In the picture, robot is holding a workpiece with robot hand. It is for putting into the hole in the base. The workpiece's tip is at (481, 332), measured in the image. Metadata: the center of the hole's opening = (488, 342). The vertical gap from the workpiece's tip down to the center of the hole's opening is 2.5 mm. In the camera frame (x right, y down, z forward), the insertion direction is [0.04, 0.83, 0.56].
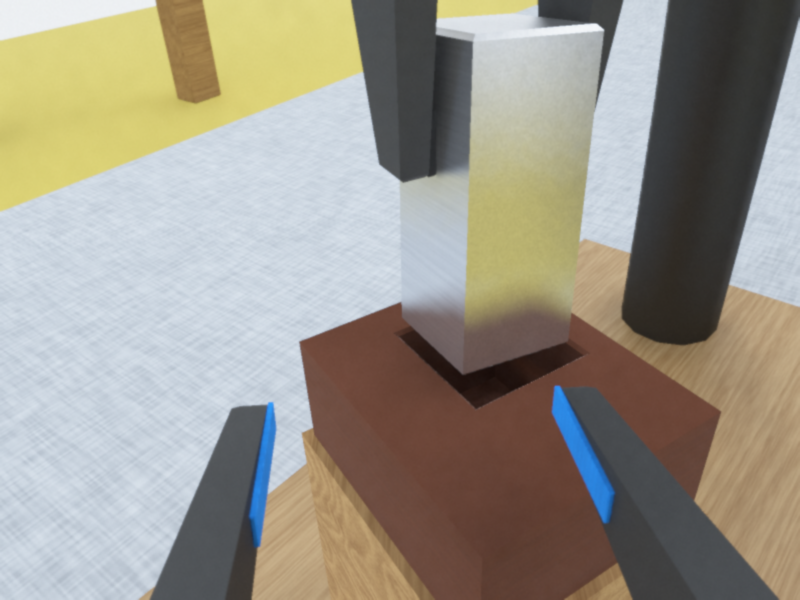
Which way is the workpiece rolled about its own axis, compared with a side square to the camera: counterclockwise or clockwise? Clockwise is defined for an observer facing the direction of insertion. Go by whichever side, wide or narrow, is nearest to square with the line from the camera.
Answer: counterclockwise
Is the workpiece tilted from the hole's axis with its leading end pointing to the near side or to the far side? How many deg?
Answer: near side, 7°
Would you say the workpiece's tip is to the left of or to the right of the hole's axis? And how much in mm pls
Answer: left, 1.9 mm
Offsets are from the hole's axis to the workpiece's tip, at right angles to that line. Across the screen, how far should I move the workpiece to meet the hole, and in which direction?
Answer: 1.9 mm to the right
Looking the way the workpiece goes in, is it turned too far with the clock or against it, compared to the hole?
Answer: With it
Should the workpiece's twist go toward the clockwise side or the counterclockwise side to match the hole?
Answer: counterclockwise
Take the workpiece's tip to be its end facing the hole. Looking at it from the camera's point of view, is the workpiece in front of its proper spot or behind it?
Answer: behind
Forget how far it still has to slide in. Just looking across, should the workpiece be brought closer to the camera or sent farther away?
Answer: closer
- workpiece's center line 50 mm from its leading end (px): (490, 145)
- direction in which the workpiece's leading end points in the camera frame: [0.02, 0.89, 0.47]
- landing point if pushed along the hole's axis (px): (481, 340)
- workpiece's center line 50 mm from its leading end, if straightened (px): (487, 153)
